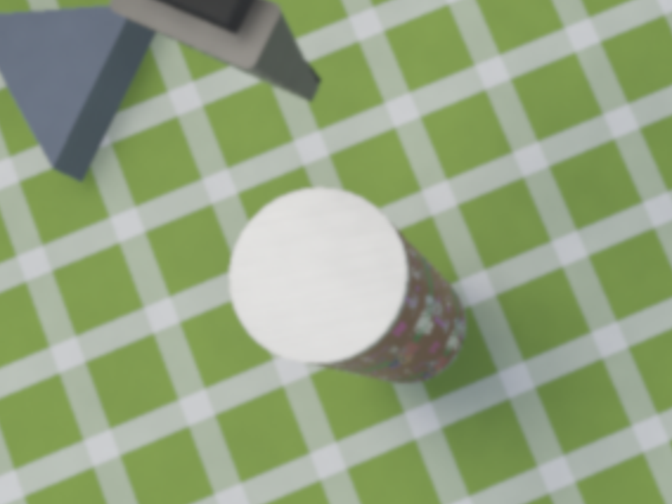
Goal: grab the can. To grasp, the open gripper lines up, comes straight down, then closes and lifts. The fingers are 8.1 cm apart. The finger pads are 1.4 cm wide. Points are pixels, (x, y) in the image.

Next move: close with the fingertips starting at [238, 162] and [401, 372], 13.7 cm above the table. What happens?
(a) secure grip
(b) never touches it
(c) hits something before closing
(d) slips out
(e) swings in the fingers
b
